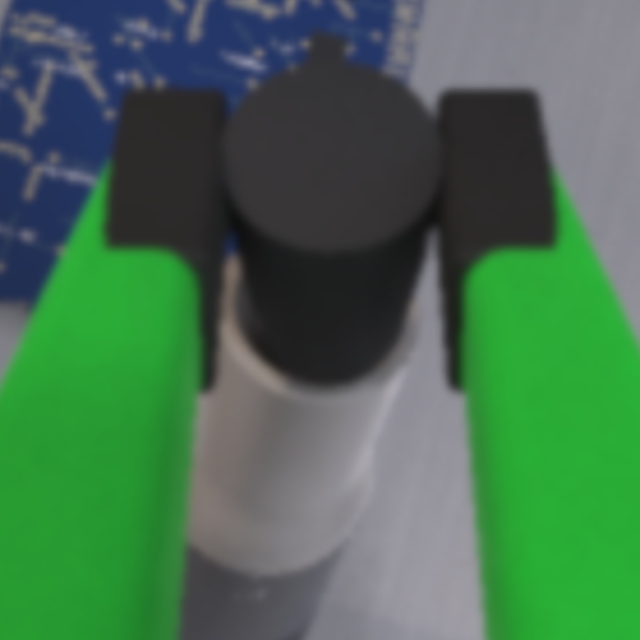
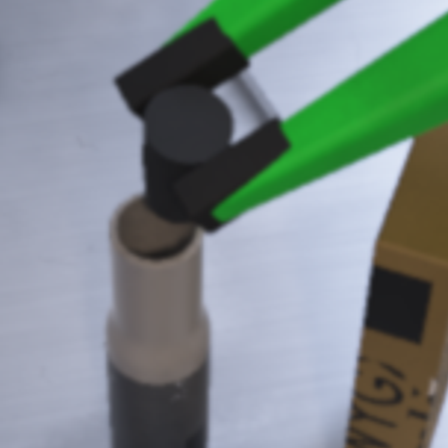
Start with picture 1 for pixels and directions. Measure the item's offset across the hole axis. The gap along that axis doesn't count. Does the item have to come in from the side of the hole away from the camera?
No
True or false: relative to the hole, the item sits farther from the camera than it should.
False
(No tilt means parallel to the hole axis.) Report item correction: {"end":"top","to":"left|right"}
{"end":"top","to":"right"}
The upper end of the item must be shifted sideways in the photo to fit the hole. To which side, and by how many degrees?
Right, 8°
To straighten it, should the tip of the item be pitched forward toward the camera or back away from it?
The tip should be pitched forward toward the camera.
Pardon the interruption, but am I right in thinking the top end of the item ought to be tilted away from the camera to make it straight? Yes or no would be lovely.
Yes
